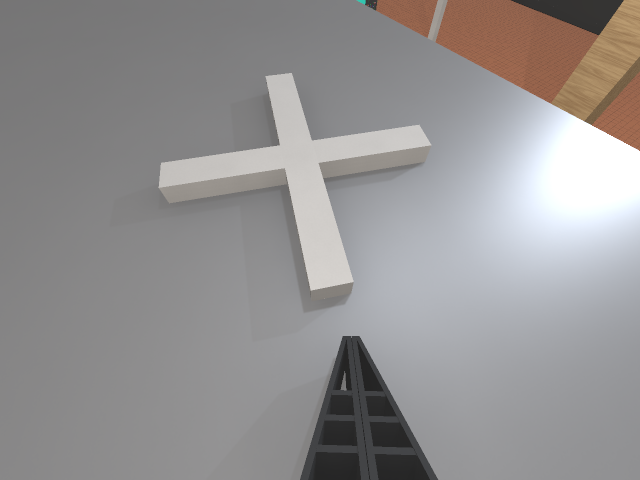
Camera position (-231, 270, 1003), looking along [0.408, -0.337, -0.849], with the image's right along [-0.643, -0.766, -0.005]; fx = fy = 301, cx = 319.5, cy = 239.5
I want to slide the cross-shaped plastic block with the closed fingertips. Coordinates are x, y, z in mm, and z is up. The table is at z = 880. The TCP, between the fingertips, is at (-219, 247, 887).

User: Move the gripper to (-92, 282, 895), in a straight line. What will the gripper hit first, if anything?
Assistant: Nothing
